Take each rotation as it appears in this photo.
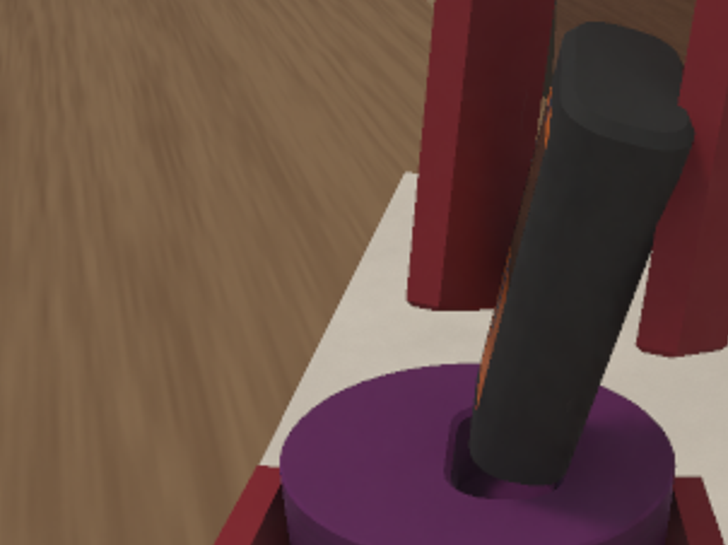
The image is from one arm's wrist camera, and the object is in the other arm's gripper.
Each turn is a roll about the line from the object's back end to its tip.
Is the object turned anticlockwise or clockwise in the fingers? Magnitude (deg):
27 deg anticlockwise
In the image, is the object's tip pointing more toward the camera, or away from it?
Away
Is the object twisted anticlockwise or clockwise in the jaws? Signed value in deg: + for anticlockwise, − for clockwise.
27
